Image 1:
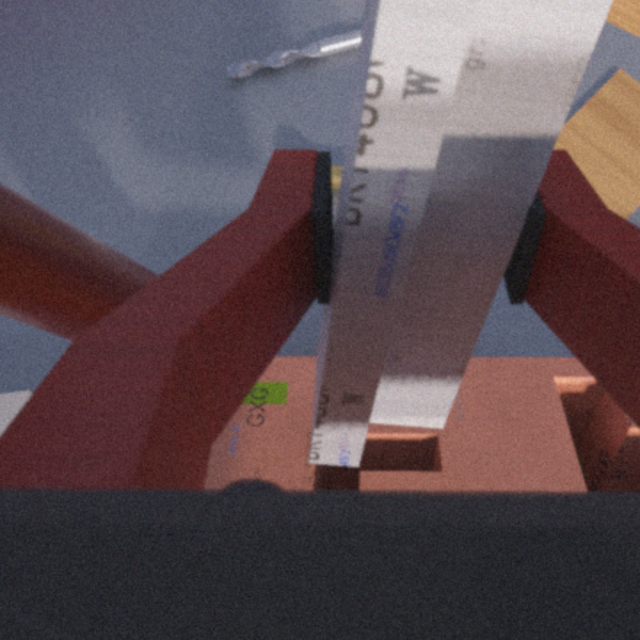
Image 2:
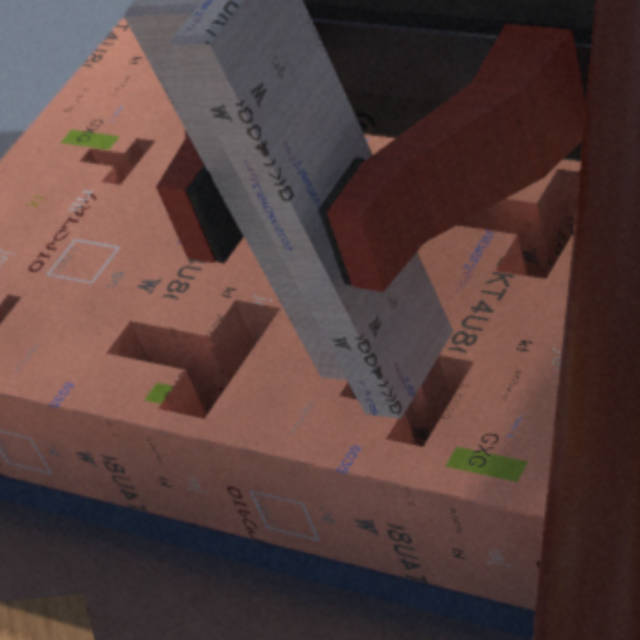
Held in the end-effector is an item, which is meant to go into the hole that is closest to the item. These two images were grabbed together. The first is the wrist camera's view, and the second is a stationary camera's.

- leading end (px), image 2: (379, 373)

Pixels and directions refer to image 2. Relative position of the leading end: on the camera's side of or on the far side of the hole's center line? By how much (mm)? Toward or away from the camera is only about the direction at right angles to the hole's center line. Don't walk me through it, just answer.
3.1 mm to the camera's side

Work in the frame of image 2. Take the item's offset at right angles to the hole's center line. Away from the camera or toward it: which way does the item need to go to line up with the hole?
away
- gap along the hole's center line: 10.5 mm
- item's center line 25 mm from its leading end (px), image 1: (396, 332)
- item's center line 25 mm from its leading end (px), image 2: (337, 290)
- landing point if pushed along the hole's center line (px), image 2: (390, 405)

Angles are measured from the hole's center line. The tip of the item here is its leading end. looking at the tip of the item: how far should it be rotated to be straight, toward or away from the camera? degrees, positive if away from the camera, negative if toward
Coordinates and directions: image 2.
+4.5°

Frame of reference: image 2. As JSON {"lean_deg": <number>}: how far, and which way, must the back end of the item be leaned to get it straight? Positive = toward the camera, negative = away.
{"lean_deg": 4.5}
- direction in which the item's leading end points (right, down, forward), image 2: [0.34, 0.62, 0.71]
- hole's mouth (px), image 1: (377, 452)
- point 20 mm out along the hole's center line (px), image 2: (376, 330)
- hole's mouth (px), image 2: (397, 393)
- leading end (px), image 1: (376, 408)
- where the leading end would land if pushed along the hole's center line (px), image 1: (376, 435)

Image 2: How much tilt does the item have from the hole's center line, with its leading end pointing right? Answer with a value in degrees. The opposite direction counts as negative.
6.2

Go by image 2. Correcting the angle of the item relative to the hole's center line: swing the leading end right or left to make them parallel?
left
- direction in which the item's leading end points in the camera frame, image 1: [-0.13, 0.78, 0.61]
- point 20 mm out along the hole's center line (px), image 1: (379, 399)
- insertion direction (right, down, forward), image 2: [0.22, 0.60, 0.77]
